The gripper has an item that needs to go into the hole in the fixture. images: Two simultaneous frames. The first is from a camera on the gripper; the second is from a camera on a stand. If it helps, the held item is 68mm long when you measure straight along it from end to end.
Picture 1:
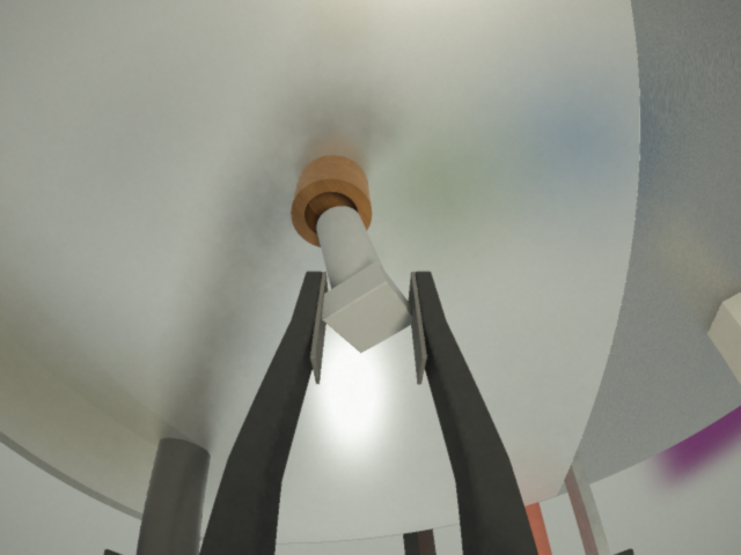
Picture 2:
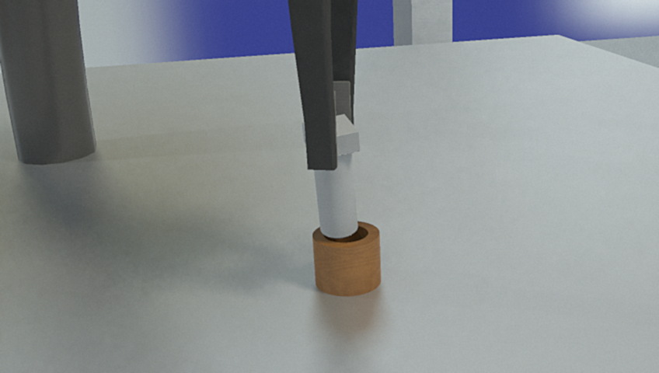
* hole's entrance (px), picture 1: (331, 215)
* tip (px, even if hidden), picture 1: (338, 224)
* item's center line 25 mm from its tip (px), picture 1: (348, 253)
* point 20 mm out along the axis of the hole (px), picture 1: (330, 237)
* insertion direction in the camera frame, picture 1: [-0.06, -0.64, 0.76]
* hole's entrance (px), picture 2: (345, 233)
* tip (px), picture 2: (339, 229)
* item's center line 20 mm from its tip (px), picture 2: (336, 200)
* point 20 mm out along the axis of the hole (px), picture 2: (344, 202)
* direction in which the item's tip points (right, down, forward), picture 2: [0.09, 0.87, 0.49]
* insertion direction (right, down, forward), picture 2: [0.05, 0.94, 0.33]
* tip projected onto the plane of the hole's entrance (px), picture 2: (339, 235)
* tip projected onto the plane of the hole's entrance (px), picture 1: (338, 220)

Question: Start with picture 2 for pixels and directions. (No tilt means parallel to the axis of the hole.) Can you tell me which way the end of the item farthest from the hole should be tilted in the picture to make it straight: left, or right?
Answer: Right

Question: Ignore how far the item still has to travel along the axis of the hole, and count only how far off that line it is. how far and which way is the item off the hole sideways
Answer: 4 mm left

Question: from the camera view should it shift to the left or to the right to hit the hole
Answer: to the right

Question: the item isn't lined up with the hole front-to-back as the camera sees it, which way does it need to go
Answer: back, away from the camera

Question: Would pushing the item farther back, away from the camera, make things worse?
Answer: No

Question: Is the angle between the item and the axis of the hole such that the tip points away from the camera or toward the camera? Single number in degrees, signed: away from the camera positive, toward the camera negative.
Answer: +10

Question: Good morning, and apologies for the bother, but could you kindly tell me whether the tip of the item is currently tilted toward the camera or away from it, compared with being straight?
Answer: Away

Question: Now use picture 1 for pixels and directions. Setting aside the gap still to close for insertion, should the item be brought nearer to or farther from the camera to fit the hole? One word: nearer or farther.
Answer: nearer

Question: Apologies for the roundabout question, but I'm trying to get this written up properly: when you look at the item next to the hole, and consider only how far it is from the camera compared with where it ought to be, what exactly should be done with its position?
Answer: Move it closer to the camera
